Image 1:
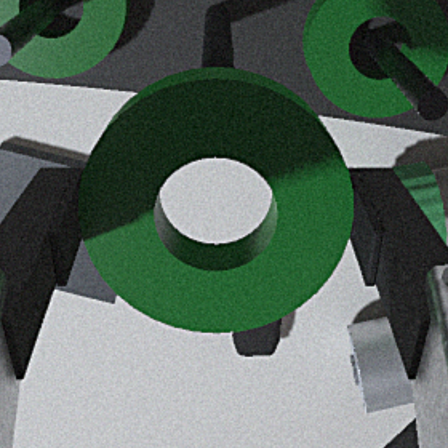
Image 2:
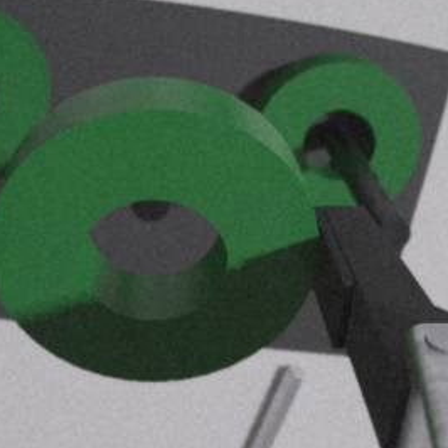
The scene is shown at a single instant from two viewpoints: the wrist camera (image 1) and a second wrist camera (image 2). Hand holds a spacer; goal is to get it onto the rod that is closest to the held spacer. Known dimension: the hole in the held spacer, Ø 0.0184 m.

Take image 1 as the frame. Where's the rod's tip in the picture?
(218, 72)

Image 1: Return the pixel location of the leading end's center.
(215, 192)

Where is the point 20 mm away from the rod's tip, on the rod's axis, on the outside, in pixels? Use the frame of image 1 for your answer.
(218, 106)

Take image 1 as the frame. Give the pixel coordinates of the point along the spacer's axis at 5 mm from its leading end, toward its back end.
(215, 204)

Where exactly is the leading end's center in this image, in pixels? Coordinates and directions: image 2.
(153, 220)

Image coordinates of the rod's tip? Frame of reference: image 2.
(150, 204)

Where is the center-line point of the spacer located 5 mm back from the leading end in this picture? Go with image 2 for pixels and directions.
(153, 241)

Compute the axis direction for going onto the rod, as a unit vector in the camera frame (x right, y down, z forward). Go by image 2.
[0.00, -0.50, 0.87]

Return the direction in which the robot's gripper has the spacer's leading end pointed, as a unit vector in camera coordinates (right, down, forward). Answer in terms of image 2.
[0.00, -0.59, 0.81]

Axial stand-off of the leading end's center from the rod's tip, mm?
29.7 mm

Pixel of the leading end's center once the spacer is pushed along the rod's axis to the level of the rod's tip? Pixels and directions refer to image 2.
(153, 143)

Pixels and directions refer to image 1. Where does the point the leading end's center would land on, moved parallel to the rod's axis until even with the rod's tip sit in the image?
(215, 126)

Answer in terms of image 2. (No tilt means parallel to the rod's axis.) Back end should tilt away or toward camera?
toward

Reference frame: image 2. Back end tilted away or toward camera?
away

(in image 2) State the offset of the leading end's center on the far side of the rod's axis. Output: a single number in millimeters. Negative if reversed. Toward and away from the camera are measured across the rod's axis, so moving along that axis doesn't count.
-11.5

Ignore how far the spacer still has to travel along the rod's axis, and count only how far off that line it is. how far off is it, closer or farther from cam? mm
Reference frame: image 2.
closer, 11.5 mm

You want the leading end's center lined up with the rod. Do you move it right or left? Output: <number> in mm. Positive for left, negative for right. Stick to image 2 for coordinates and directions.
0.4
